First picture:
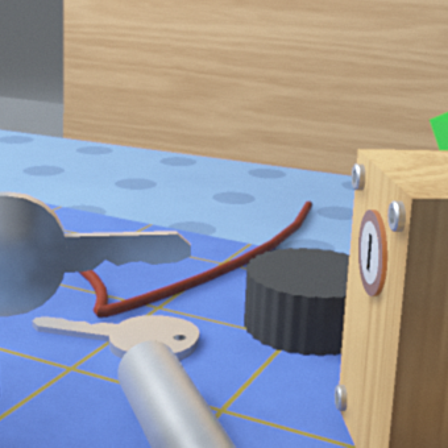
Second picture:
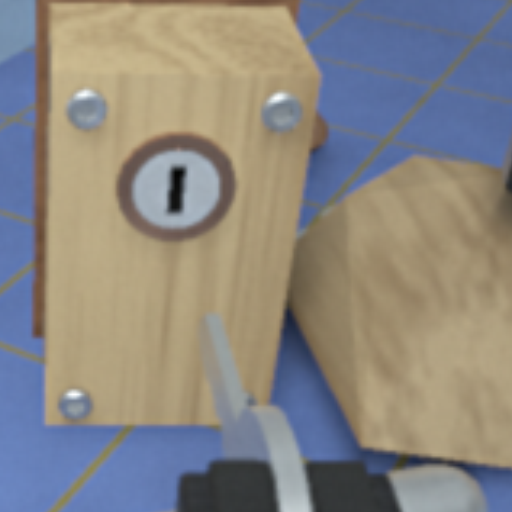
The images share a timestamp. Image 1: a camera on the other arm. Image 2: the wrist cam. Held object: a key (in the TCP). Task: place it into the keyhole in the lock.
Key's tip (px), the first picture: [190, 249]
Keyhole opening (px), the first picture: [369, 252]
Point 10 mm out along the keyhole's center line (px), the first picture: [325, 252]
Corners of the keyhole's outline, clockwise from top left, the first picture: [369, 232], [372, 236], [369, 273], [366, 268]
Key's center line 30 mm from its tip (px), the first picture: [43, 253]
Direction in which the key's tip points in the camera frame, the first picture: [0.97, 0.01, 0.24]
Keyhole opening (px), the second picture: [176, 189]
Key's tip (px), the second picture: [205, 326]
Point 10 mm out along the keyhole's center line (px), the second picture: [182, 220]
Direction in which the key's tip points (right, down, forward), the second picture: [-0.06, -0.59, 0.81]
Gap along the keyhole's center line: 39.8 mm
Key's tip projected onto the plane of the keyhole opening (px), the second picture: [176, 184]
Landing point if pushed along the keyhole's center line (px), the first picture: [369, 248]

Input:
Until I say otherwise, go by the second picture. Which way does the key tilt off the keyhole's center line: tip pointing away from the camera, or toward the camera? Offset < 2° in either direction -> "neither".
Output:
neither

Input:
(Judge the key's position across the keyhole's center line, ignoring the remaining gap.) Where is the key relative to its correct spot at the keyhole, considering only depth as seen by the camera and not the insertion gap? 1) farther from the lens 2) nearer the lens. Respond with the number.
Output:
2
